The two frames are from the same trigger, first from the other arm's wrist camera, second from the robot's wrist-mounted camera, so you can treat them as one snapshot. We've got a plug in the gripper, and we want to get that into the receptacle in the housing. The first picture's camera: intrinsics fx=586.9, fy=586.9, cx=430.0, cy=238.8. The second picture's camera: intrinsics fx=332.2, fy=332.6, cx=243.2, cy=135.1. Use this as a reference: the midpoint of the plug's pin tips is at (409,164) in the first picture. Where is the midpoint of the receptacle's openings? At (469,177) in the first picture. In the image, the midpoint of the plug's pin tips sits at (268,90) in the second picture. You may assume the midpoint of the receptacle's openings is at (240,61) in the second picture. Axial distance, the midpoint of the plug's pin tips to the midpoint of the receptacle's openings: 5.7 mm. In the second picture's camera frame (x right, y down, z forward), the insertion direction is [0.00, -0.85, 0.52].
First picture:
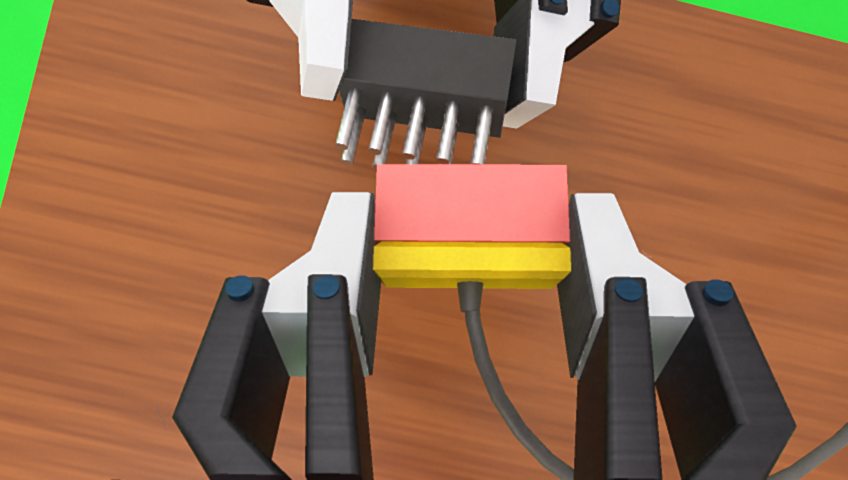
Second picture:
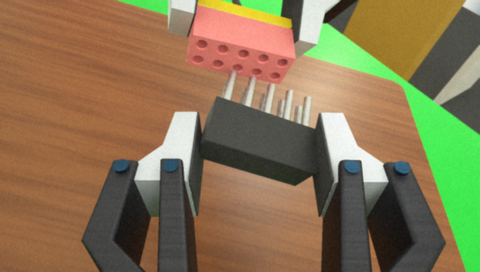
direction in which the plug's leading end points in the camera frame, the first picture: [-0.17, 0.92, -0.34]
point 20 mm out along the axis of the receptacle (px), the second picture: (240,103)
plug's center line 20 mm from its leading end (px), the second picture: (260,133)
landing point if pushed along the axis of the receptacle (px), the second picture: (267,80)
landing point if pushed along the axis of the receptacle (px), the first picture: (409,187)
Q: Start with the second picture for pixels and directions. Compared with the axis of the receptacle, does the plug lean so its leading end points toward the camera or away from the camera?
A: toward
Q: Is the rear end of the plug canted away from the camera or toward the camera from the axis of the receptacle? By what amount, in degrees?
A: 3° away
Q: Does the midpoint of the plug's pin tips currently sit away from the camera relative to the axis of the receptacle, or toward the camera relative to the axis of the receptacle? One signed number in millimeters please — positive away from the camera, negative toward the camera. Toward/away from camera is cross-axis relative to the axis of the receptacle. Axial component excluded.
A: 11.3
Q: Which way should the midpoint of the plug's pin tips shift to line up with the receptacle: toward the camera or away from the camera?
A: toward
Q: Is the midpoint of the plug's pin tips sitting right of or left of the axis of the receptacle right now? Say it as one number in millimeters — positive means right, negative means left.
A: 10.8
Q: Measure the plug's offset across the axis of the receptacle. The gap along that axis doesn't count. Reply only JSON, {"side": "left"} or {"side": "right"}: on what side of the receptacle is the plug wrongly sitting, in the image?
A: {"side": "right"}
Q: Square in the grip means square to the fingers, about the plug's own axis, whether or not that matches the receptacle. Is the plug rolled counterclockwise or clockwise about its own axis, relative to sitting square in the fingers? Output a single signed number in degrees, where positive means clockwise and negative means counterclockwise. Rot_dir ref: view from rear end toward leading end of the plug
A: 18
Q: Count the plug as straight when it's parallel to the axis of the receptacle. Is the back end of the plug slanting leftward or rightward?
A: It slants leftward.
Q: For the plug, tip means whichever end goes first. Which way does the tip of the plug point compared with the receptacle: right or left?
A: Right
